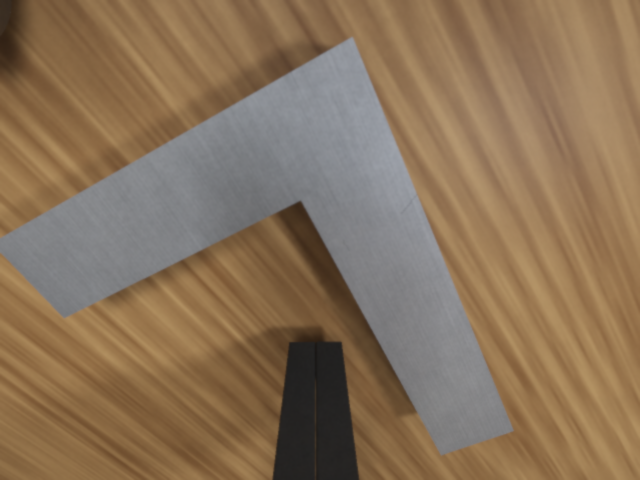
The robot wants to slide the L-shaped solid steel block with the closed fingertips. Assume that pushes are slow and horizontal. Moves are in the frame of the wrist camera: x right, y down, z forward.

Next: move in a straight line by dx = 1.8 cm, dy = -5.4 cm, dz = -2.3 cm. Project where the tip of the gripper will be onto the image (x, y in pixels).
(376, 199)

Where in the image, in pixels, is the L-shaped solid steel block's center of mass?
(317, 258)

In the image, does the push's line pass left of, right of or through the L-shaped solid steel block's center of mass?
Right of it

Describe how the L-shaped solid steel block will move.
It slides, and turns counterclockwise by about 25° (seen from above).

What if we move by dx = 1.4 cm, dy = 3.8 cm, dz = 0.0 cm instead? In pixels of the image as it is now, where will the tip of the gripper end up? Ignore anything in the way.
(356, 468)

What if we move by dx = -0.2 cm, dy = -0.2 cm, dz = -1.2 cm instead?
(308, 369)

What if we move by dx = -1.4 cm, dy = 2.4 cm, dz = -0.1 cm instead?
(276, 430)
